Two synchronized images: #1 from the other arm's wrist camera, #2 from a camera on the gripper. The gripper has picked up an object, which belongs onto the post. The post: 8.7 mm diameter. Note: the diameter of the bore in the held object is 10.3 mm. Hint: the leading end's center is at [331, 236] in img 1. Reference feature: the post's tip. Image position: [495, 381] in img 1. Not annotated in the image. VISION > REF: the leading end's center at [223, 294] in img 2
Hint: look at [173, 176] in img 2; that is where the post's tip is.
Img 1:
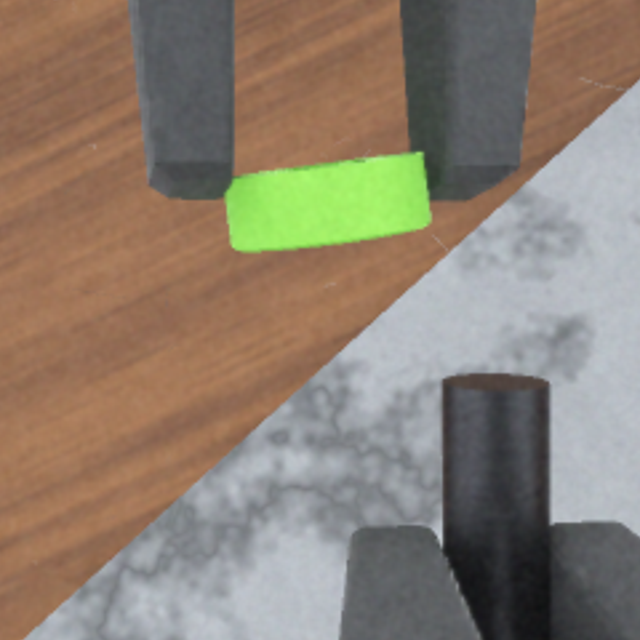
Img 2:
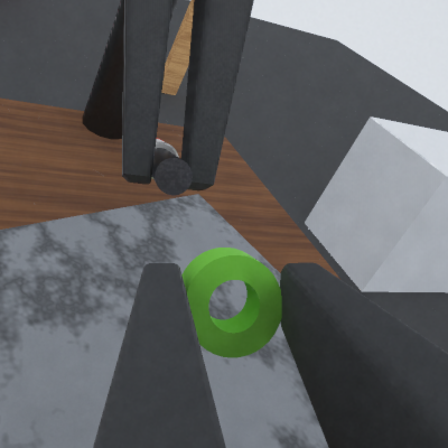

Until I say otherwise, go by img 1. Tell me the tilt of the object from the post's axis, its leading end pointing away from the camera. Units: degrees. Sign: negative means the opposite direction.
2

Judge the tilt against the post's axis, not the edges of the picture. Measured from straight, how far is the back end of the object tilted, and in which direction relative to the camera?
2°, toward the camera

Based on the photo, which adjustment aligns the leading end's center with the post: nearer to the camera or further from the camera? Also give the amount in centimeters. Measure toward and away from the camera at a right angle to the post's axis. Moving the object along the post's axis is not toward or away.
Nearer, 2.08 cm

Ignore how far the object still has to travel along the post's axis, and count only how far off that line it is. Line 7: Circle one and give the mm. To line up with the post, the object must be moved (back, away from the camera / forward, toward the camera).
Forward, toward the camera, 20.8 mm

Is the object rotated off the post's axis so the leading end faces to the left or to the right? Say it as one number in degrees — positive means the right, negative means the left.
7

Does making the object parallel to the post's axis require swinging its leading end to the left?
Yes

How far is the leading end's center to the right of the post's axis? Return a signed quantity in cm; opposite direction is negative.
-1.46
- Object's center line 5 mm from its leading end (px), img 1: [324, 186]
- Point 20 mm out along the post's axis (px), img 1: [494, 137]
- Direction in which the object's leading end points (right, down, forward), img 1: [0.13, 0.99, 0.05]
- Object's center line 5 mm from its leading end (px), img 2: [230, 302]
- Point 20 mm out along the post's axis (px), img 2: [182, 186]
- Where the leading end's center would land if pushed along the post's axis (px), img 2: [214, 279]
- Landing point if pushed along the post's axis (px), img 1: [332, 345]

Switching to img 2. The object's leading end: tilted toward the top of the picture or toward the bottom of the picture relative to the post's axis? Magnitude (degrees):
0°
